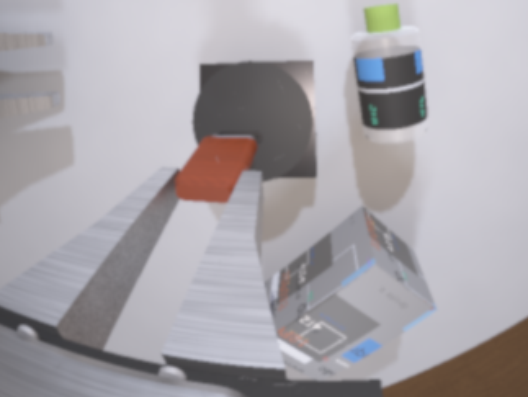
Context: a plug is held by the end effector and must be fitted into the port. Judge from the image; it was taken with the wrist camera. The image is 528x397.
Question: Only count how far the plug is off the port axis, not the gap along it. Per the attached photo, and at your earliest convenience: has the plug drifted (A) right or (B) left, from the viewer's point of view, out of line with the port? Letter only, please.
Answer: B

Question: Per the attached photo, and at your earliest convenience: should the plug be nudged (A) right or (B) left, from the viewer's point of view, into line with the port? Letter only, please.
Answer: A

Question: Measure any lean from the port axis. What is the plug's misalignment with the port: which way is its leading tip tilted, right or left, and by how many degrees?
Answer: Right, 2 degrees

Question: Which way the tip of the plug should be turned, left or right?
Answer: It should be turned to the left.

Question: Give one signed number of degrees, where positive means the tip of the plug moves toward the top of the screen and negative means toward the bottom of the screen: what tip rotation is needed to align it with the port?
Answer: -19
